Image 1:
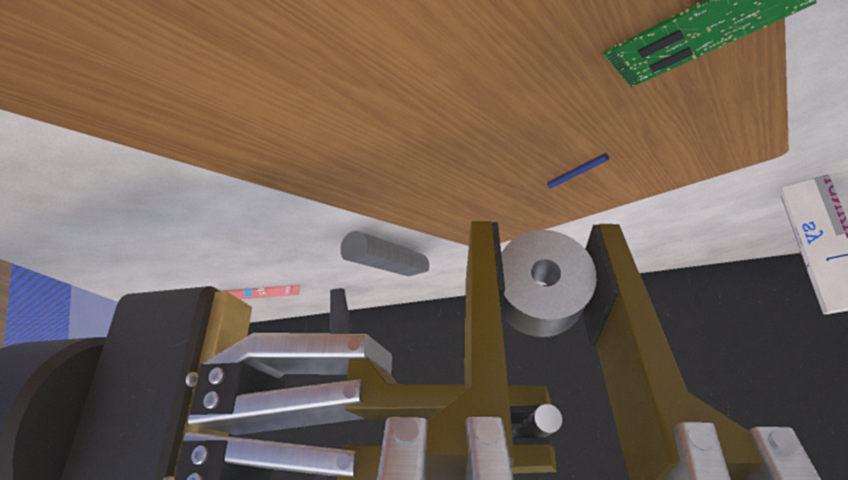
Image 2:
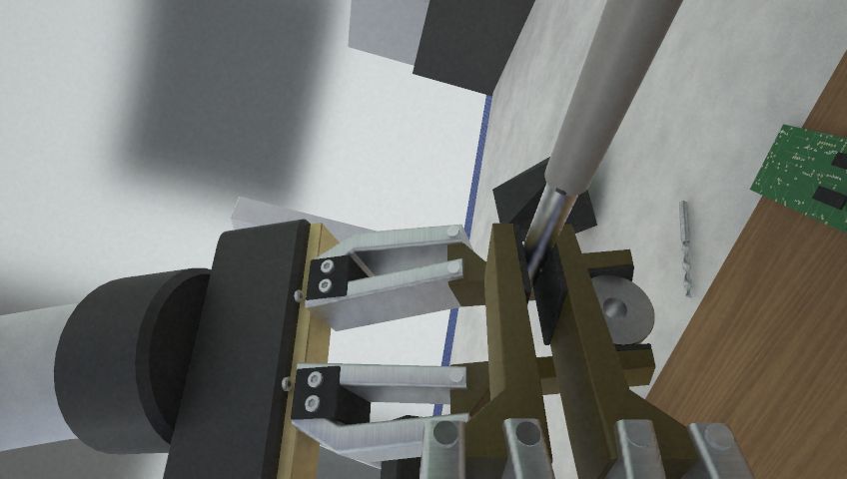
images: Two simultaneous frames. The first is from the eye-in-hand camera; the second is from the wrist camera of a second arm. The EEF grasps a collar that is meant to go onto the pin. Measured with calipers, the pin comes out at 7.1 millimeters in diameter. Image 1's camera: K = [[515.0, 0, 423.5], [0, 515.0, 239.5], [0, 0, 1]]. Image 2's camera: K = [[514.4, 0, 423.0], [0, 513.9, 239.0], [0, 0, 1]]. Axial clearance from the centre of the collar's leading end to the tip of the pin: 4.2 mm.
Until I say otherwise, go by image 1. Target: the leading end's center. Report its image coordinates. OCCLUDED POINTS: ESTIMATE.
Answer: (538, 293)
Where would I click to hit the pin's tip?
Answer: (548, 418)
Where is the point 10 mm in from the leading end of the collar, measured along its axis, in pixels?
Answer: (543, 280)
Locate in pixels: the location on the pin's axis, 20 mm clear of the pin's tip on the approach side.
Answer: (567, 404)
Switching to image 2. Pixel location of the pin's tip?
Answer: (514, 299)
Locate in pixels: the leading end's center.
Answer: (615, 308)
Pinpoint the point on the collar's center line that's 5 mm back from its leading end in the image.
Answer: (610, 314)
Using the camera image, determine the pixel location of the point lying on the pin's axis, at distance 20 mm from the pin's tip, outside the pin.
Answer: (505, 322)
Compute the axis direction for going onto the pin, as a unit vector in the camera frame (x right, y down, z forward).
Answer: [0.01, -0.49, -0.87]
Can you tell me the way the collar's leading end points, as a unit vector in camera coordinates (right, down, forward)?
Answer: [0.02, -0.55, -0.84]
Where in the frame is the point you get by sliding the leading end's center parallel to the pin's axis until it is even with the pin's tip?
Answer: (619, 303)
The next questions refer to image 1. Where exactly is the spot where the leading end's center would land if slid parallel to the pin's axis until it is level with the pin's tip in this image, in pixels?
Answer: (535, 299)
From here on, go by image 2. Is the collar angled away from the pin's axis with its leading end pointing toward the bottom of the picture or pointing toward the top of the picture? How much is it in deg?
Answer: up, 4°
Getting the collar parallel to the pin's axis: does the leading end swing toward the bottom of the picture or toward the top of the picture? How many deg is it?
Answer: down, 4°
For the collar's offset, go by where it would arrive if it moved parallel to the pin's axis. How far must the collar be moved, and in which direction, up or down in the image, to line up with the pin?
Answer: 1 mm up
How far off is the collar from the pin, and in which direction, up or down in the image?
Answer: 1 mm down
